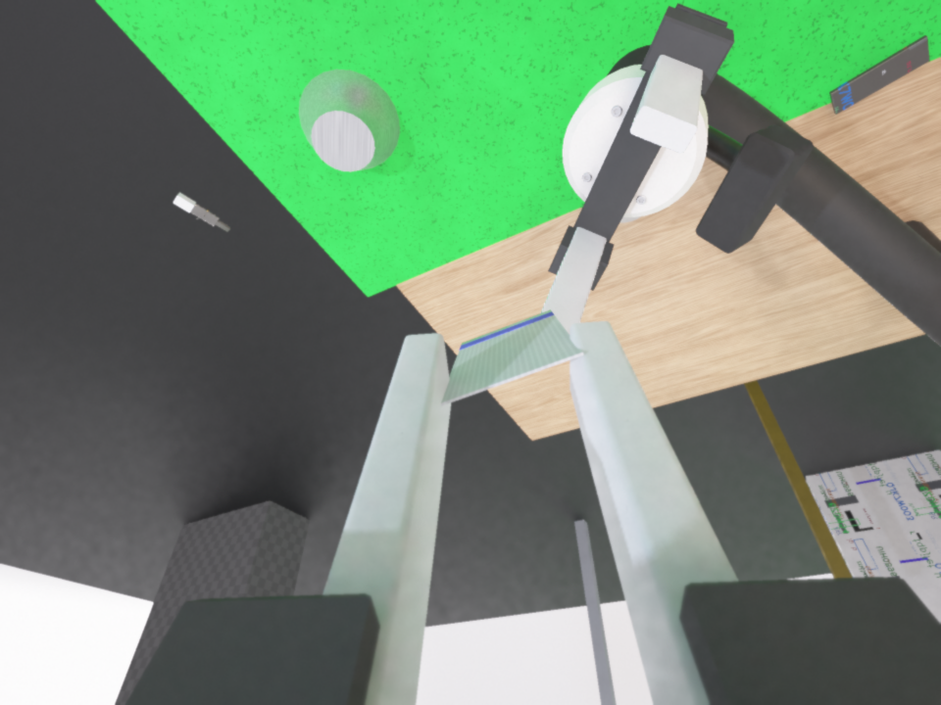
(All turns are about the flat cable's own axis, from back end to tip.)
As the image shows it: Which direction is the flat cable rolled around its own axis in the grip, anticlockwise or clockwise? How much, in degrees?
17° anticlockwise
